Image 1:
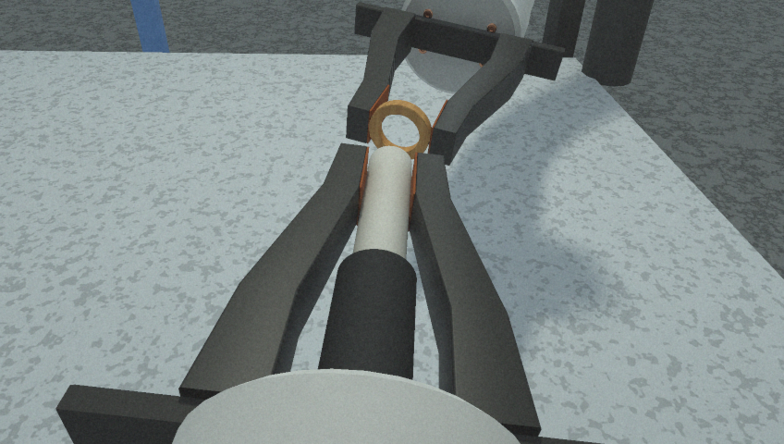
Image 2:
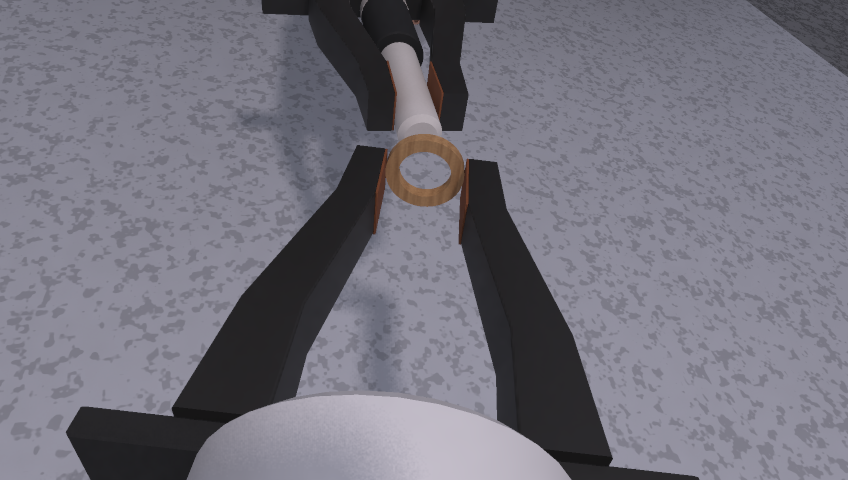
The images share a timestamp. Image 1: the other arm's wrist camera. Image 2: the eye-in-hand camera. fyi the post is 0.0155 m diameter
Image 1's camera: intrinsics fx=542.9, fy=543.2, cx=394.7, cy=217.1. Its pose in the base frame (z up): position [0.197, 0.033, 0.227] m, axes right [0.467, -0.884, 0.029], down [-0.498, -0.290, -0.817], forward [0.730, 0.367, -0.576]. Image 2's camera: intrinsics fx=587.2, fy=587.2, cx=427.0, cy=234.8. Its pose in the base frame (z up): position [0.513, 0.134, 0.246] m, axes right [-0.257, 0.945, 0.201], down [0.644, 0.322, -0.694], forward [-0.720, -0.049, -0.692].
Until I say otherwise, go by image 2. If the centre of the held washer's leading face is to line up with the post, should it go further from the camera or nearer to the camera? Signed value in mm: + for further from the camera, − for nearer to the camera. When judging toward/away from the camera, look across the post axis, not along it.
1.4

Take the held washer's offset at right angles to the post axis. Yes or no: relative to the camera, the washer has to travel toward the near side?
No

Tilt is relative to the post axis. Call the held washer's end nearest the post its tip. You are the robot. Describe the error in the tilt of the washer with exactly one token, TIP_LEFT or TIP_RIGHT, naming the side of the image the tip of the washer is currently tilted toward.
TIP_RIGHT

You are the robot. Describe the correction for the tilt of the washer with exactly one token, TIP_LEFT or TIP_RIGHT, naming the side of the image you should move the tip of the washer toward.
TIP_LEFT

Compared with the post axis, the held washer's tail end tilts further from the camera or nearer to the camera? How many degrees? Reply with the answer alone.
7 degrees nearer

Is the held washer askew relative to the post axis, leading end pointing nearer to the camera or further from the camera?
further
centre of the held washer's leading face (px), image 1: (398, 133)
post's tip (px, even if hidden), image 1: (390, 161)
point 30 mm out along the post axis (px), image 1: (395, 121)
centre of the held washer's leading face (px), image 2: (425, 167)
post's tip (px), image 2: (420, 137)
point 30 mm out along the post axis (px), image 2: (437, 192)
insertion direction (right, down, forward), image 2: [-0.17, -0.68, 0.72]
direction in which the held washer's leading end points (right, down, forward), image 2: [0.06, -0.63, 0.77]
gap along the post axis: 18.6 mm
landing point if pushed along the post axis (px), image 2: (416, 134)
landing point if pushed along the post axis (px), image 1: (395, 160)
